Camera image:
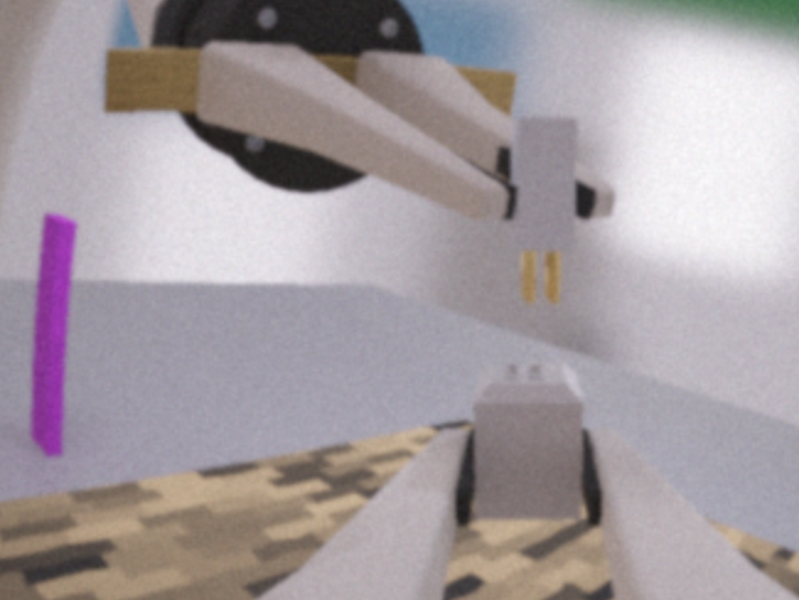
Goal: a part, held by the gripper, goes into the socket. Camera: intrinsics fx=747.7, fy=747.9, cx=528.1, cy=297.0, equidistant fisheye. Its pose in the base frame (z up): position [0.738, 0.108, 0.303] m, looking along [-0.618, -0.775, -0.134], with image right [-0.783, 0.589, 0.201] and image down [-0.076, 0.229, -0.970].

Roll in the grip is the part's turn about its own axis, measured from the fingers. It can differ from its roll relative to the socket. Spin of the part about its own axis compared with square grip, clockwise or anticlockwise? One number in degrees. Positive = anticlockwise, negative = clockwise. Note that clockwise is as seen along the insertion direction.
-28
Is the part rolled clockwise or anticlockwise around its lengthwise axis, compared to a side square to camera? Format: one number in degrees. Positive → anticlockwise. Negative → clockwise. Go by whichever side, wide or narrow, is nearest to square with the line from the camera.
6
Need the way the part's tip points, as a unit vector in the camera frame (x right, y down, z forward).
[-0.02, 0.99, 0.14]
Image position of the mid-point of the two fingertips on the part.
(552, 204)
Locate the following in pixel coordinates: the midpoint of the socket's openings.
(523, 372)
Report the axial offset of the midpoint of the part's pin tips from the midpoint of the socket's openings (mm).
10.3 mm
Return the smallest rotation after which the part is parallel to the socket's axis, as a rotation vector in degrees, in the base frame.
[1, 1, 0]
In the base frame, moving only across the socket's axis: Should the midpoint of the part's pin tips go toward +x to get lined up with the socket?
yes
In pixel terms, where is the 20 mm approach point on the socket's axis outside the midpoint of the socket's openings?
(523, 234)
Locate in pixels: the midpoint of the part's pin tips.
(539, 299)
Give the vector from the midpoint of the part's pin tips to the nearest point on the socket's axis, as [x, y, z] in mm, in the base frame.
[3.4, 0.6, -0.5]
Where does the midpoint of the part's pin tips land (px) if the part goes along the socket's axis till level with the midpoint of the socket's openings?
(539, 368)
